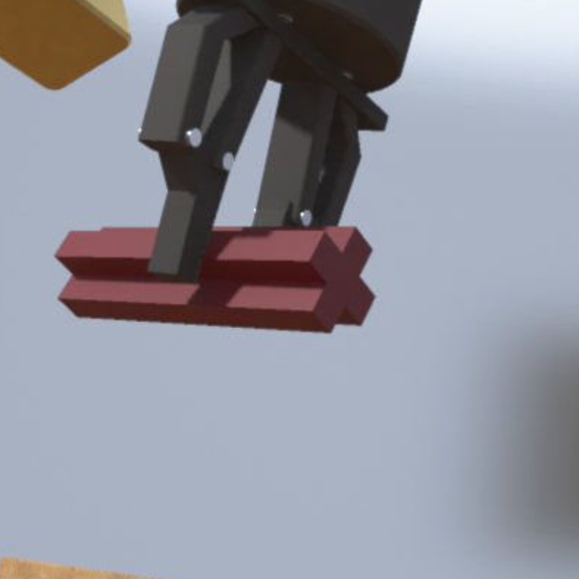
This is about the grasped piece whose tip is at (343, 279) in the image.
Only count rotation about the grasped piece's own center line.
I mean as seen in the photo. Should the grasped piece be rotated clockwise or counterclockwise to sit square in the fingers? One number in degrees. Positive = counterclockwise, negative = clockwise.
18
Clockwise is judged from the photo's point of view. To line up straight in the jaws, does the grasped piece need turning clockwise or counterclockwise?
Counterclockwise
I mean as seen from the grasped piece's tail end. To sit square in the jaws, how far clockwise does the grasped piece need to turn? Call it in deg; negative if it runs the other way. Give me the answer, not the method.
18
